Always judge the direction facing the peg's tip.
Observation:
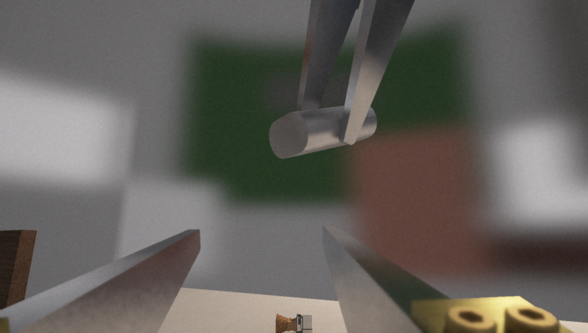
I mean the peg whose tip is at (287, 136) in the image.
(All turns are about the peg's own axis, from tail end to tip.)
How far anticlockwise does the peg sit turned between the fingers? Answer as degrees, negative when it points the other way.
+23
